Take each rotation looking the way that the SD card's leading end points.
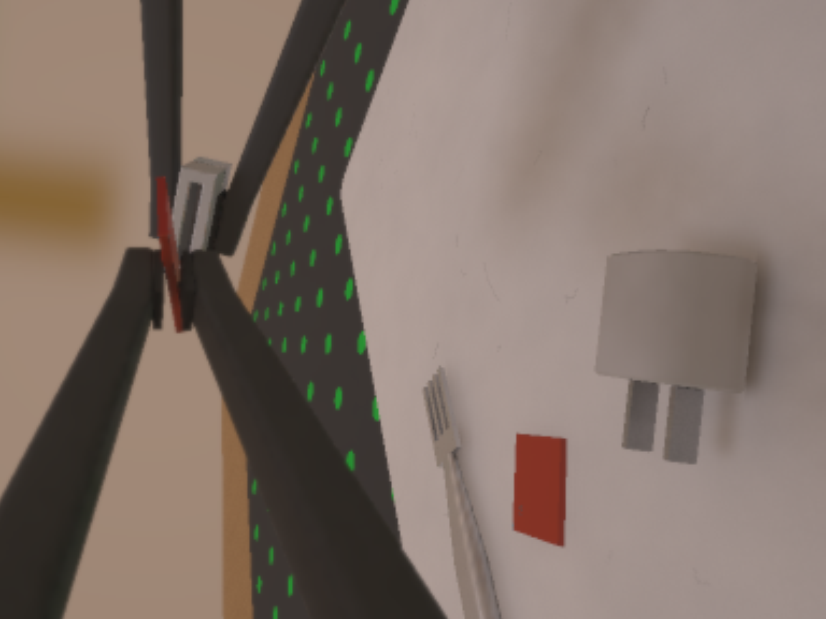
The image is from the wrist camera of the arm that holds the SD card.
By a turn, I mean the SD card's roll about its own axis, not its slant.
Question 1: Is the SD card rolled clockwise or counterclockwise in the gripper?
counterclockwise
